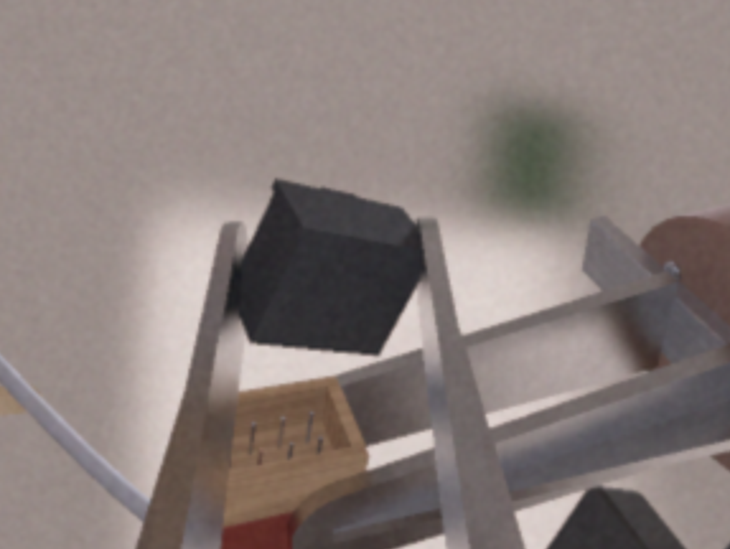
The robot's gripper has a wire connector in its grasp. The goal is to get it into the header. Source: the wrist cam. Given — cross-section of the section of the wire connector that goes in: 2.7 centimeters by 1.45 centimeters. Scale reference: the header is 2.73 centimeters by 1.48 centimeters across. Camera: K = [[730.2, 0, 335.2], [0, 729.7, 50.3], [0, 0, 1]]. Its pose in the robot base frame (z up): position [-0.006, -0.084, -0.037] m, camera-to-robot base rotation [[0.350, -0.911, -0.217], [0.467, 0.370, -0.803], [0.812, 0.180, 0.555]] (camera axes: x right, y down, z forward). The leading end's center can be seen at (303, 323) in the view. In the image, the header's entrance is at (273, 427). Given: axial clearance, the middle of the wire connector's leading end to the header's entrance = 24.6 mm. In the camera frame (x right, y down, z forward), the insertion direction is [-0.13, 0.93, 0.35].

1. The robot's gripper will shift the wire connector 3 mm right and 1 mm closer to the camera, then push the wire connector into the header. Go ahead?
Not yet. That move goes the wrong way. Tilt the wire connector's tail end 17 deg left and 8 deg closer to the camera, pivoting on its leading end. Turn it 3 deg clockwise, as seen from its tail end. Shift the wire connector 3 mm left and 1 mm closer to the camera. Then guide it straight in.
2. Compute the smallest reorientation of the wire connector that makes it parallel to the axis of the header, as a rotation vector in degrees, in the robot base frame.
[0, 19, -2]
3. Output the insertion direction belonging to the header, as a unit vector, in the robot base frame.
[-0.97, 0.00, 0.25]
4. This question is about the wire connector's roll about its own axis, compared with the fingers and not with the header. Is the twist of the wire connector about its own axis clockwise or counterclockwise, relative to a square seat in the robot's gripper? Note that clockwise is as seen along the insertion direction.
counterclockwise
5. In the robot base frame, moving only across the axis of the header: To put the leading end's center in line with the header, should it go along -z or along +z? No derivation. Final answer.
-z
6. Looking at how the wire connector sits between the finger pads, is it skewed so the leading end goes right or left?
left
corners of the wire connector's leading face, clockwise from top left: (227, 288), (348, 305), (378, 358), (248, 345)
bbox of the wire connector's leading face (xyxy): [227, 288, 378, 358]
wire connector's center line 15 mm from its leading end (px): (337, 255)
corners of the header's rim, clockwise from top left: (196, 409), (327, 386), (351, 446), (209, 475)
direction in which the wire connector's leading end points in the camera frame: [-0.42, 0.88, 0.20]
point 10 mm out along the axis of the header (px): (278, 388)
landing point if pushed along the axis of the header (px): (288, 423)
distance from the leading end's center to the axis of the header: 3 mm
